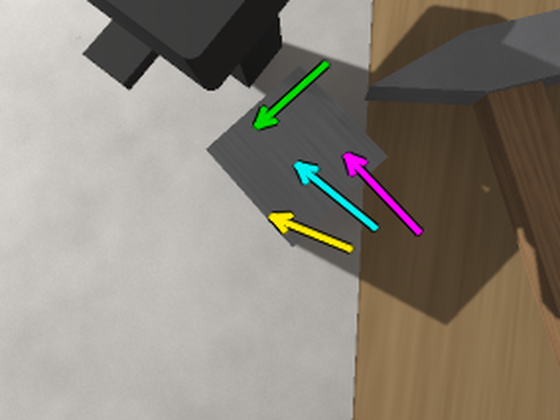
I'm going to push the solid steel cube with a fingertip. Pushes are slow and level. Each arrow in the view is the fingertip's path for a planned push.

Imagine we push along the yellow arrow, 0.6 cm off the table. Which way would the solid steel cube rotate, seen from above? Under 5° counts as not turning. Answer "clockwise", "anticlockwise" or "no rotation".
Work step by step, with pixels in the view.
The push goes from (349, 248) to (273, 217).
In the view, it goes mostly left.
The center of mass is at (297, 160). Projected to the push's height, it's at (297, 165).
The push's line passes below the center of mass.
Pushing left, below the center of mass, turns it clockwise.
Answer: clockwise
